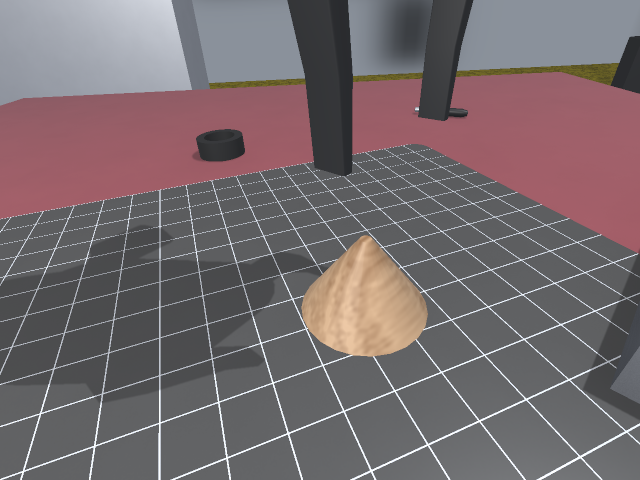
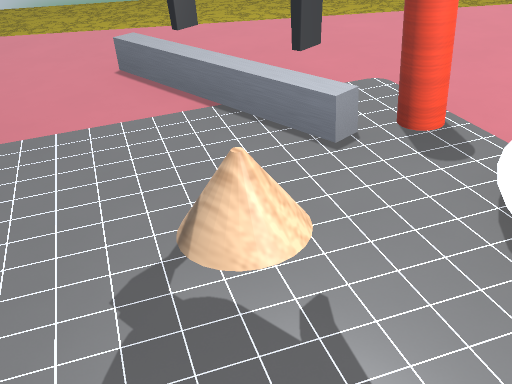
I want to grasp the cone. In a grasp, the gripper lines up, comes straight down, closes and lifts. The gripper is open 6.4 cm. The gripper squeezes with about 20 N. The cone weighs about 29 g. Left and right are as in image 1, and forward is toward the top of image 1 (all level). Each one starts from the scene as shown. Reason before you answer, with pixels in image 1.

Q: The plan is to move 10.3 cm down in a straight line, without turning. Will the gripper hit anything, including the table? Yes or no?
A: Path of the gripper's tip: [390, 139] to [377, 331]
Height above the table: 8.8 cm to -1.5 cm
After 8.7 cm, a finger hits the cone at [330, 343].
Answer: Yes

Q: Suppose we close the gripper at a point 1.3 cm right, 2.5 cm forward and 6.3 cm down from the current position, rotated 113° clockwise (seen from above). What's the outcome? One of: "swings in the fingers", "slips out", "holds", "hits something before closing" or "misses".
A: Open fingertips: [366, 214] and [441, 275]
Their height above the table: 2.5 cm
Way in: clear.
Between the pads: nothing. They close 0.7 cm to the side of it.
Answer: misses
